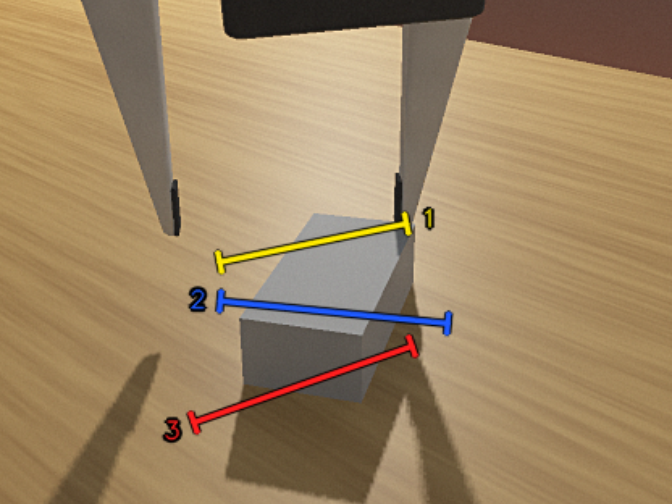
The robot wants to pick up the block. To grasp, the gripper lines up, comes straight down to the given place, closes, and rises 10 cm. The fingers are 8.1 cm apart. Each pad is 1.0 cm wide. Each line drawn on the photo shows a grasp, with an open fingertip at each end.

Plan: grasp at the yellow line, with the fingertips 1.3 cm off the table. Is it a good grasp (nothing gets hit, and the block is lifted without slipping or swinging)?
No.
